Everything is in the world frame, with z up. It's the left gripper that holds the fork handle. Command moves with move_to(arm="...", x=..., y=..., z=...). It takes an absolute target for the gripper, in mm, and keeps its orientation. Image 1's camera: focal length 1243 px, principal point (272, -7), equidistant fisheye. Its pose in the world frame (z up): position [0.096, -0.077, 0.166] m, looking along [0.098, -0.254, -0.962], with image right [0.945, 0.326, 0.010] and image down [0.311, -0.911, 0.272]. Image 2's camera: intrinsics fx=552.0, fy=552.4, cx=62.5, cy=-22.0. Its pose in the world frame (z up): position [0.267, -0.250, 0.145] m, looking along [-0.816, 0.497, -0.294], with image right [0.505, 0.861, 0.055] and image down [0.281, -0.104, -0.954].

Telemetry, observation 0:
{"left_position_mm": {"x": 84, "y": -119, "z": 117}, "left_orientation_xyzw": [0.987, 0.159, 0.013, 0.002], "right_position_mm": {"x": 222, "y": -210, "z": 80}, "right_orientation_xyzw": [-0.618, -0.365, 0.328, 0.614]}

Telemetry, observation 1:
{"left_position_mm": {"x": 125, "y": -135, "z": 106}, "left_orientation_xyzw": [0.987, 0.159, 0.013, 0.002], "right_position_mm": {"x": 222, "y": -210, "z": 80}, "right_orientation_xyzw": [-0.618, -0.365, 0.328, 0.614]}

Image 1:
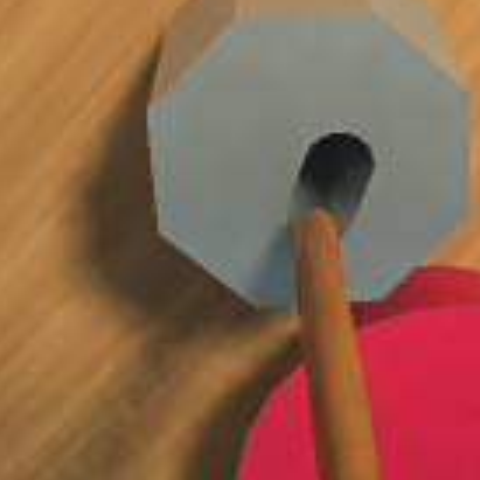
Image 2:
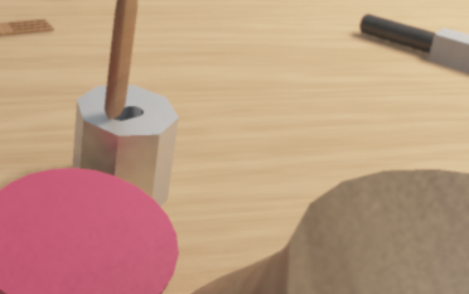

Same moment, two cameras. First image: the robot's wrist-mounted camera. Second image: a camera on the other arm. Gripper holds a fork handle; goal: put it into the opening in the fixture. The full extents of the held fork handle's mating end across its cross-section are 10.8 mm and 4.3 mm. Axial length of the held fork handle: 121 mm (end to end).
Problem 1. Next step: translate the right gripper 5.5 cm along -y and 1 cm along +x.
move_to(arm="right", x=232, y=-265, z=80)
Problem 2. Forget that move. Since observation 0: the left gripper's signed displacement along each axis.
{"x": 41, "y": -16, "z": -11}
